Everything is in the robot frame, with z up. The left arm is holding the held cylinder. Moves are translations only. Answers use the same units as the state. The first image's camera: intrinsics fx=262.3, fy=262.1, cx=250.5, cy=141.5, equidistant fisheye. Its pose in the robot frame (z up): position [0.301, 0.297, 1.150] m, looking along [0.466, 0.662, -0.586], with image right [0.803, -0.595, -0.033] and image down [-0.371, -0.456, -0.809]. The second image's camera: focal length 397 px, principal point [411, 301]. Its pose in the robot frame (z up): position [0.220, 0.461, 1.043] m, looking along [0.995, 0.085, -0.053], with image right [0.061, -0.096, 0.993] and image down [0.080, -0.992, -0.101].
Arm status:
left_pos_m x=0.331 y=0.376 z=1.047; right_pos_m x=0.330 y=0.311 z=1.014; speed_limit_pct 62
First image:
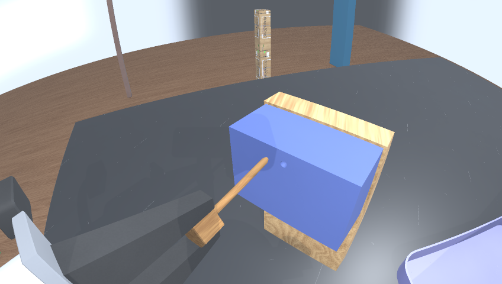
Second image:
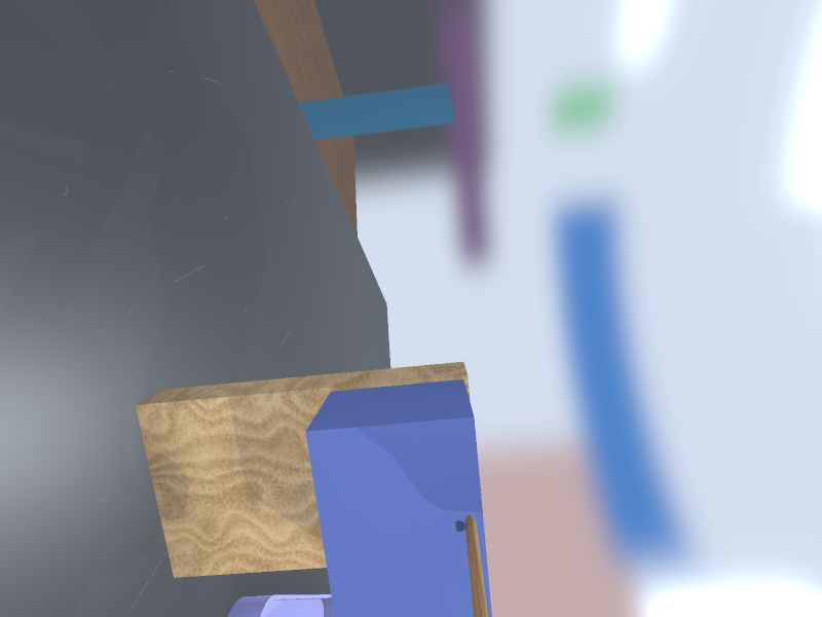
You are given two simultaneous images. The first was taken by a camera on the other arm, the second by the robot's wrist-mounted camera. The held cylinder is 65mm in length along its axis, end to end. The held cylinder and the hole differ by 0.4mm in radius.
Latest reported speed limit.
62%
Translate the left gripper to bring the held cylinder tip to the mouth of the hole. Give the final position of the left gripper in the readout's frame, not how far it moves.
x=0.339 y=0.369 z=1.043
